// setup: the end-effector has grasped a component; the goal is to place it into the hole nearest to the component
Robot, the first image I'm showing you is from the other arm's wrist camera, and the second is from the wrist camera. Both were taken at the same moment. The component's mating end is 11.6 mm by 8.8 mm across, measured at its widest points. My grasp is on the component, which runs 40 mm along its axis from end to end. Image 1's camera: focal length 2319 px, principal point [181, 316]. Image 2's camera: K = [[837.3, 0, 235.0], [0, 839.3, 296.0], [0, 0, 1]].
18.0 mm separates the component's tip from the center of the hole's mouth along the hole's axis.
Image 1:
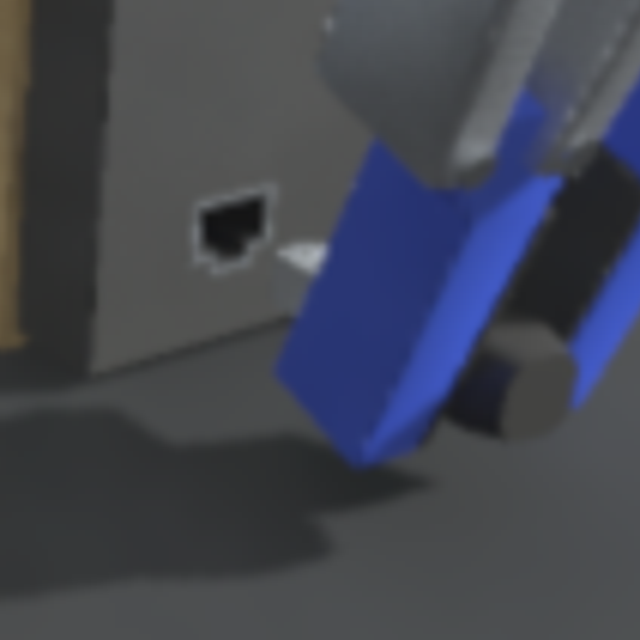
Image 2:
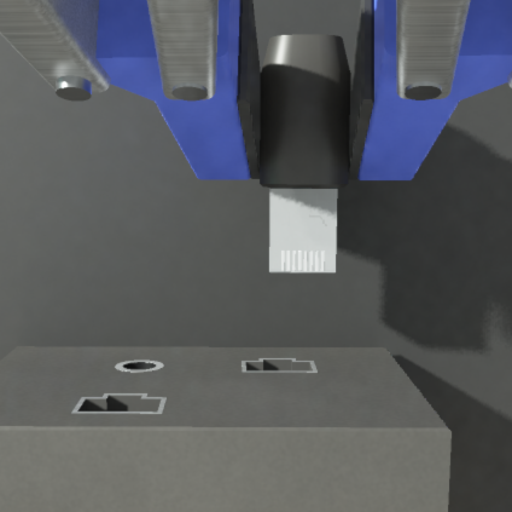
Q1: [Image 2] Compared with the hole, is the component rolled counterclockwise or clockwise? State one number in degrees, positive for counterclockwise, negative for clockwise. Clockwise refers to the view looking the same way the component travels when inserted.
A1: -4
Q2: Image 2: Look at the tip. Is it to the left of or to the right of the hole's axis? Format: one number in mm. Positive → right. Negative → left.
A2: 4.1
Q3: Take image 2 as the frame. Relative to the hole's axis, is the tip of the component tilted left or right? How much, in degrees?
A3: 0°
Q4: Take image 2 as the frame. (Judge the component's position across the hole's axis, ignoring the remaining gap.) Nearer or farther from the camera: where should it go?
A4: farther
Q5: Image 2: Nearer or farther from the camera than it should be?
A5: nearer
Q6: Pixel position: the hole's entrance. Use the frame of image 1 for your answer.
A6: [233, 223]
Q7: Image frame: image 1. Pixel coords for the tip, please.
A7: [303, 269]
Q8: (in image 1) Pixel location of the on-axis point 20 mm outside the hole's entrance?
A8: [336, 279]
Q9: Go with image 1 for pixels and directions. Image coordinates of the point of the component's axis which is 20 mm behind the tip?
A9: [416, 330]
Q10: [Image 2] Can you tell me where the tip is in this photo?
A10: [302, 271]
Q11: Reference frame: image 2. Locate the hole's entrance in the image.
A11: [278, 366]
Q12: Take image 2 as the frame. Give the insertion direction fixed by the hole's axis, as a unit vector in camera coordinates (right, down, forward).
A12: [0.00, 0.99, 0.16]
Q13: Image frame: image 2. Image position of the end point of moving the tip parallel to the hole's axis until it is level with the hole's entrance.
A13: [300, 368]
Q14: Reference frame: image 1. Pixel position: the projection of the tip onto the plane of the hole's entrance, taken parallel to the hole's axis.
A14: [211, 218]
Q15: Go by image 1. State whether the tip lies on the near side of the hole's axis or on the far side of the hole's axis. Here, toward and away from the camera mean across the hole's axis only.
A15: Near side
